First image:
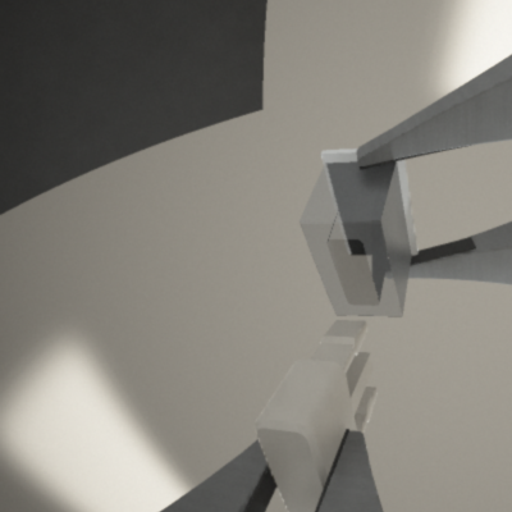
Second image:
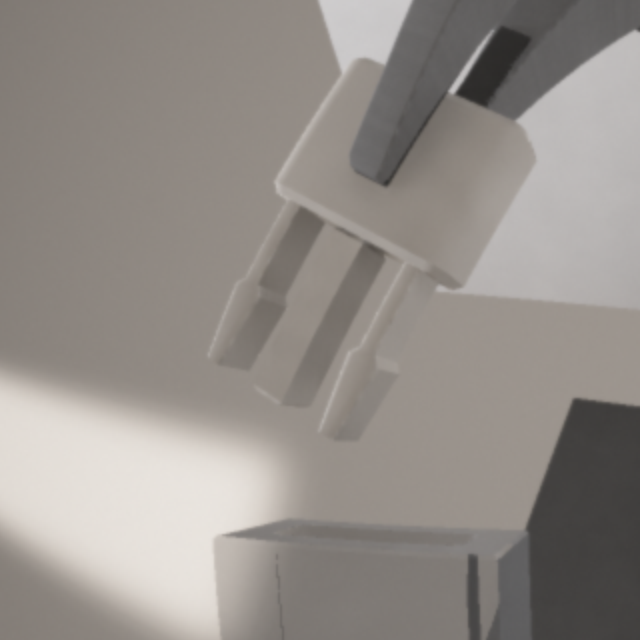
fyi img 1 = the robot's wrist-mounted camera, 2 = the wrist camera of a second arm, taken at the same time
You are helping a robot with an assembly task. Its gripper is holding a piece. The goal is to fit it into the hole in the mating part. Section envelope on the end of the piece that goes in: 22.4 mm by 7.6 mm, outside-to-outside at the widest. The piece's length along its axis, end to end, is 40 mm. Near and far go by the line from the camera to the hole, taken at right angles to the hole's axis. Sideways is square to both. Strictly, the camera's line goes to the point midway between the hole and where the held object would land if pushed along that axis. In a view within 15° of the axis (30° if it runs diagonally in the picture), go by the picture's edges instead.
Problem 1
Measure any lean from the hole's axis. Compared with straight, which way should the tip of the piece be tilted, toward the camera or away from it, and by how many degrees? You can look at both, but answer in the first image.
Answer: Toward the camera, 26°
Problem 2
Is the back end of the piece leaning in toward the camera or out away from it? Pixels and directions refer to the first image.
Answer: toward
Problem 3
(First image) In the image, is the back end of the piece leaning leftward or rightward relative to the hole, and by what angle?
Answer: Leftward, 10°
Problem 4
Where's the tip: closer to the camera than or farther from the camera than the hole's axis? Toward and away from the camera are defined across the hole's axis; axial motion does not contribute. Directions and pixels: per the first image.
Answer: farther
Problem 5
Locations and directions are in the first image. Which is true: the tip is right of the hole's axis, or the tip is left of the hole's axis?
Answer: right
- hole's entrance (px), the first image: (354, 275)
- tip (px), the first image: (356, 358)
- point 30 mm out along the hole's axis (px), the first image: (329, 391)
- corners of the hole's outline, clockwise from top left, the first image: (325, 239), (361, 239), (380, 305), (348, 305)
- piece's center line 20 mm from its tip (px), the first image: (331, 411)
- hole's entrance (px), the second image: (374, 535)
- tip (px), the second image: (281, 399)
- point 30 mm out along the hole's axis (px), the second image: (379, 272)
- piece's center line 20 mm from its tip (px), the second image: (358, 247)
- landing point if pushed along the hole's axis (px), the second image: (282, 529)
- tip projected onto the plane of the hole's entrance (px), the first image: (366, 306)
